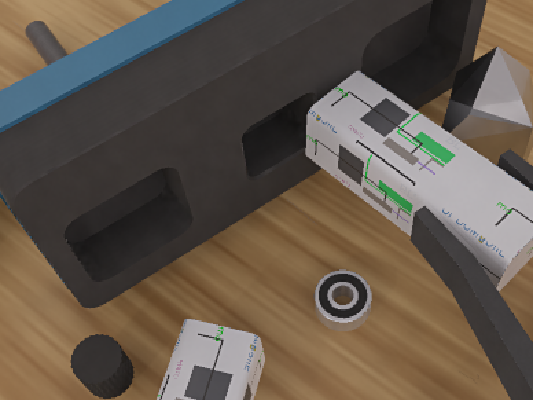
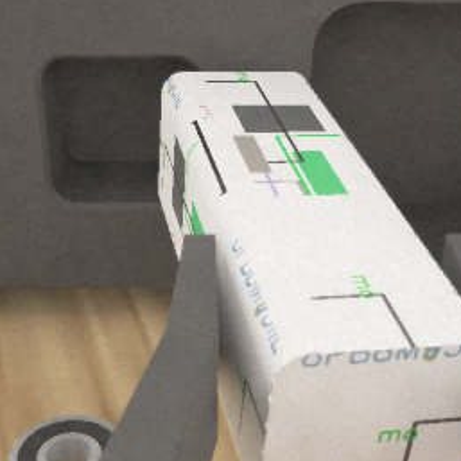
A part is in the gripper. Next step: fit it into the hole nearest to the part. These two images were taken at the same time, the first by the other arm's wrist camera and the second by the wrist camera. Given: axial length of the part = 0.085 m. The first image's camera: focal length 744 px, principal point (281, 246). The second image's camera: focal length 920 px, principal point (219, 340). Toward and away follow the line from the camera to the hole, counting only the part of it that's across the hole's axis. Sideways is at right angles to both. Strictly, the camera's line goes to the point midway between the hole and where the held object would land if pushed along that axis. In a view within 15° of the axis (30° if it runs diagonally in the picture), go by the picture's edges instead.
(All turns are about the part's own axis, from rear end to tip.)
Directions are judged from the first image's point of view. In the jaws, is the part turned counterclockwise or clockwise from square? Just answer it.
Clockwise
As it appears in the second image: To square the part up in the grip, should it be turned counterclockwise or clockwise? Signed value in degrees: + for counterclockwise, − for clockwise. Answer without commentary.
3
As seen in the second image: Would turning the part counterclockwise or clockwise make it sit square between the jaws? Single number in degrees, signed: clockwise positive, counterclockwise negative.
-3
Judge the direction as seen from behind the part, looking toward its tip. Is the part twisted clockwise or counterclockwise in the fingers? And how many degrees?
Clockwise, 3°
